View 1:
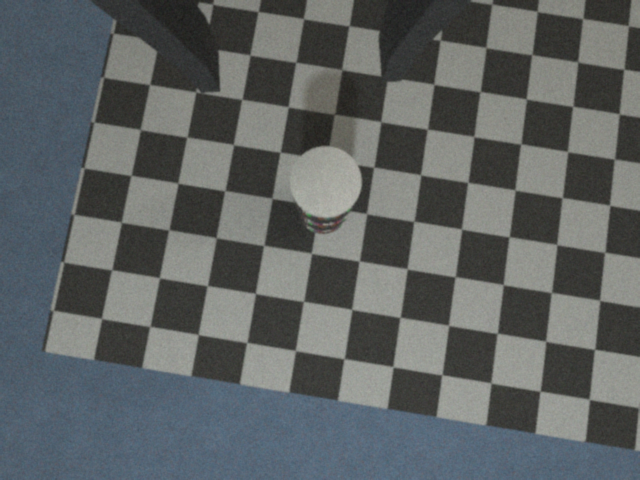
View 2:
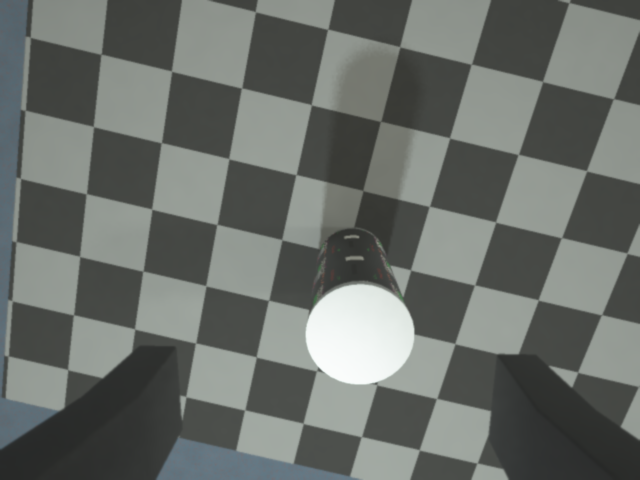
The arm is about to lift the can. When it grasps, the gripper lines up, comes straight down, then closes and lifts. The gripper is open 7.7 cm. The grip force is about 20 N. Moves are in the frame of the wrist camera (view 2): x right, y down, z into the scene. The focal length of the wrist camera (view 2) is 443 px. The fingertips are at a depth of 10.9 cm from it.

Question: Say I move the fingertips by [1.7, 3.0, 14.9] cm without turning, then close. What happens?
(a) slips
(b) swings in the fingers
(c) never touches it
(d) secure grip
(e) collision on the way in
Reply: a
